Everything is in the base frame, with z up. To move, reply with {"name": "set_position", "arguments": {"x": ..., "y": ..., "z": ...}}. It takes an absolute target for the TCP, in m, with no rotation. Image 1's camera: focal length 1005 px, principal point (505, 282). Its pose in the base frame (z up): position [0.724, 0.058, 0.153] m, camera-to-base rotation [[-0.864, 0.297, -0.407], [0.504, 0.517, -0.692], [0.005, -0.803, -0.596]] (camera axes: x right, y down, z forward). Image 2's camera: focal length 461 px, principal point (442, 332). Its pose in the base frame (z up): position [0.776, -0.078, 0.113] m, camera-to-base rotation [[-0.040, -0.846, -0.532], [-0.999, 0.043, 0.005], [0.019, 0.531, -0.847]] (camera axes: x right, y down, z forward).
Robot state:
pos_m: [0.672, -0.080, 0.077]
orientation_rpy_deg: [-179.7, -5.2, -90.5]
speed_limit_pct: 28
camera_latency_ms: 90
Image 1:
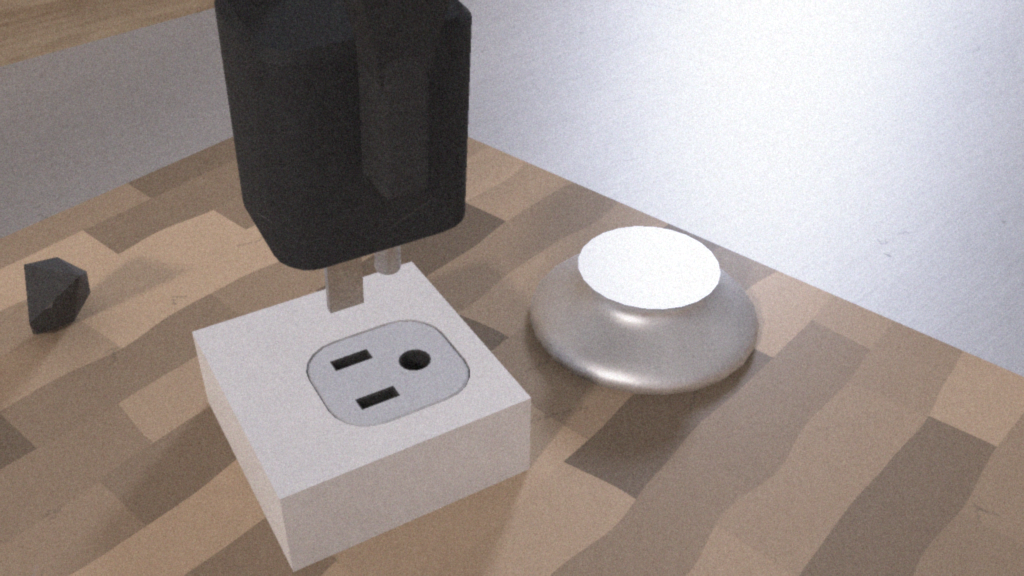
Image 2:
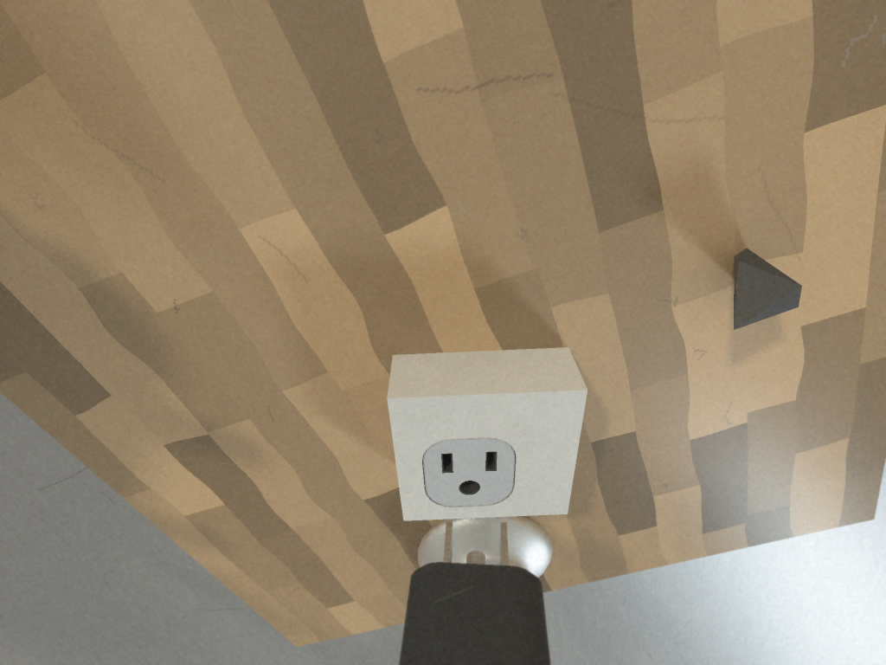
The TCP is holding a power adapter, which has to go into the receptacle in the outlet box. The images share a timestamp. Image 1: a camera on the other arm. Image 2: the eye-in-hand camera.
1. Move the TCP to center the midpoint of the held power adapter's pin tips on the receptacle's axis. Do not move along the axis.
{"name": "set_position", "arguments": {"x": 0.668, "y": -0.080, "z": 0.077}}
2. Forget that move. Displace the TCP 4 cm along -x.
{"name": "set_position", "arguments": {"x": 0.632, "y": -0.080, "z": 0.077}}
